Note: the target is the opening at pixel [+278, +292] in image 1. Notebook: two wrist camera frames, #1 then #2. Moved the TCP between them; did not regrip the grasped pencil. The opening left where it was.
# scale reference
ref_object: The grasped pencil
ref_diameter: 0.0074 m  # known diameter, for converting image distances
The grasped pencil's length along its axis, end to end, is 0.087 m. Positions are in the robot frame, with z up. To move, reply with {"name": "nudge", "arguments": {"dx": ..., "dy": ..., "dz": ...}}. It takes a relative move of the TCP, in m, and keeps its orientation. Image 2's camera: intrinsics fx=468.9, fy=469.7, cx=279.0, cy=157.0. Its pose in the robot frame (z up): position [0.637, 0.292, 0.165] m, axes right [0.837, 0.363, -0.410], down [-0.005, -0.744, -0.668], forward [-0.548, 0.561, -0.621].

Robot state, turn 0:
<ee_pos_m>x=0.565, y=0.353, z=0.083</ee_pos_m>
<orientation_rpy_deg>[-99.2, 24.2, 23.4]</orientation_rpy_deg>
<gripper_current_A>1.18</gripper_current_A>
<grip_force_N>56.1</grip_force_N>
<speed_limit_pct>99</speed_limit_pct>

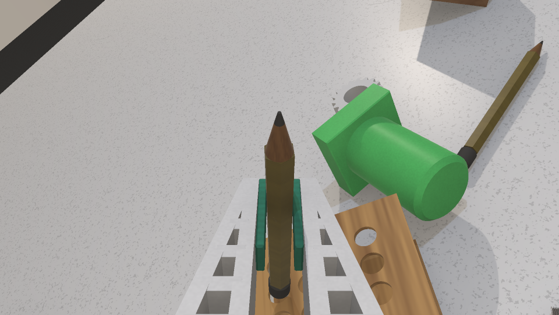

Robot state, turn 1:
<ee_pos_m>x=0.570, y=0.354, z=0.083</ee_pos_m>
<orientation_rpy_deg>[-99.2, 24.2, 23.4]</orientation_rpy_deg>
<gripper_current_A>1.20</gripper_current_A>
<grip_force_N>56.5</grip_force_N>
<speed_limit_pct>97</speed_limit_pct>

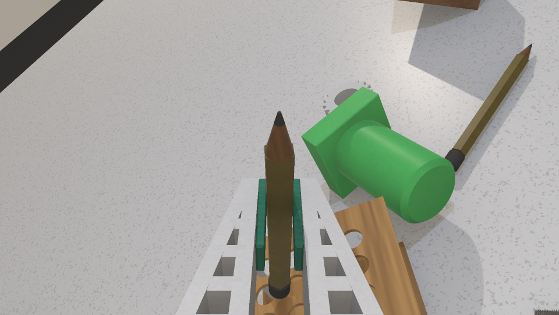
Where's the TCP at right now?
x=0.570, y=0.354, z=0.083

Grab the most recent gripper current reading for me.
1.20 A

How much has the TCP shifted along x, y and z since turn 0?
x=0.005, y=0.001, z=0.000
